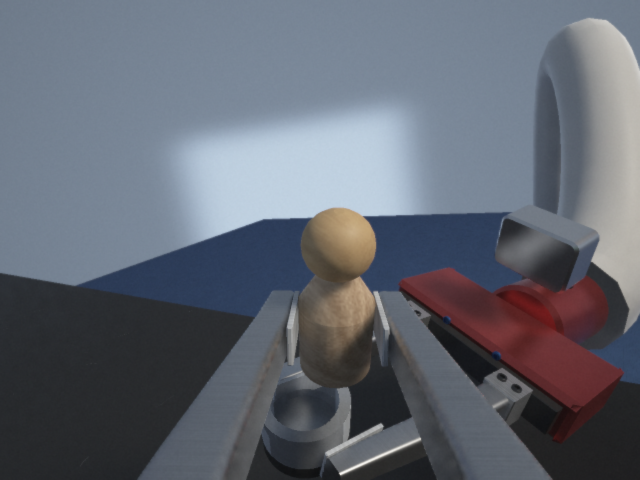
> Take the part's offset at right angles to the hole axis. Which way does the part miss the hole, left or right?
right
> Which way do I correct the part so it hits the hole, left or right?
left
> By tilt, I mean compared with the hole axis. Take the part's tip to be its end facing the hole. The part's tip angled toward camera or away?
toward
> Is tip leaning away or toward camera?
toward
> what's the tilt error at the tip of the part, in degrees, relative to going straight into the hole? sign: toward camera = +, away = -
+2°
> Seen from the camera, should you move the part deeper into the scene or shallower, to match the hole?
Shallower
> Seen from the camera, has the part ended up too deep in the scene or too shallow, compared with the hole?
Too deep
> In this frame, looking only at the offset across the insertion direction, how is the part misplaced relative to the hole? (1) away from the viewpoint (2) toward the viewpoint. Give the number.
1
